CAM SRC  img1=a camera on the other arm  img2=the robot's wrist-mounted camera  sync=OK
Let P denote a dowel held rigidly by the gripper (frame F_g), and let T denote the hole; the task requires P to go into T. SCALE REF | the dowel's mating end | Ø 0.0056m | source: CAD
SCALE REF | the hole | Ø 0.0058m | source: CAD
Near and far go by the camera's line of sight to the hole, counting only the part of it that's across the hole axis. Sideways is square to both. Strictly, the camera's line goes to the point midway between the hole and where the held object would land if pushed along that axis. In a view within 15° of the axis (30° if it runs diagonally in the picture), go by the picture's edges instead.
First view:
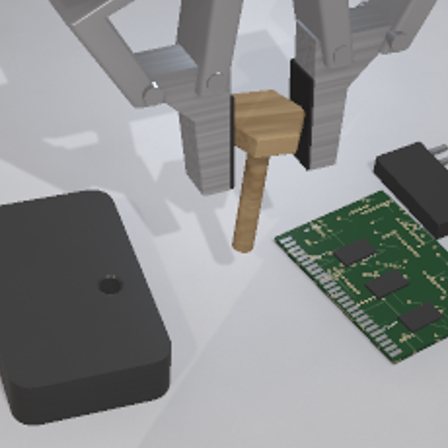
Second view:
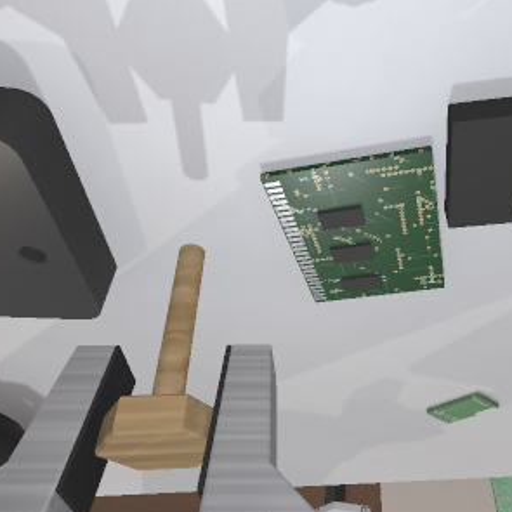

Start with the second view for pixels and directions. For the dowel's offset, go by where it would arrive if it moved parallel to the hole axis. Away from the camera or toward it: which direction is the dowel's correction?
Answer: Away from the camera.

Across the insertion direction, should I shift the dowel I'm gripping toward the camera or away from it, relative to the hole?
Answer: I should shift it away from the camera.

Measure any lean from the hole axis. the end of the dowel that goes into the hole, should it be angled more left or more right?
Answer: right

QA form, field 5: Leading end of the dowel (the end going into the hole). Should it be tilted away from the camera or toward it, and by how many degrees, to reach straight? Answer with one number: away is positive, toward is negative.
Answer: -3°
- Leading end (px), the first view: (242, 245)
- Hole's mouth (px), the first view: (110, 284)
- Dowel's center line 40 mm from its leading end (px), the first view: (264, 120)
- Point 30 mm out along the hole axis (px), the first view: (109, 195)
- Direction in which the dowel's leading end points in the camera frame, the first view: [-0.11, 0.66, 0.74]
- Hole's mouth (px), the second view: (32, 256)
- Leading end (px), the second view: (192, 252)
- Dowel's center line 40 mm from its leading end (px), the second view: (160, 439)
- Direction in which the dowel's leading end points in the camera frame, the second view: [-0.06, -0.71, 0.70]
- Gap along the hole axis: 0 mm
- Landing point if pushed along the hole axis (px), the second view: (192, 250)
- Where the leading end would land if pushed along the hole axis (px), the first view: (242, 246)
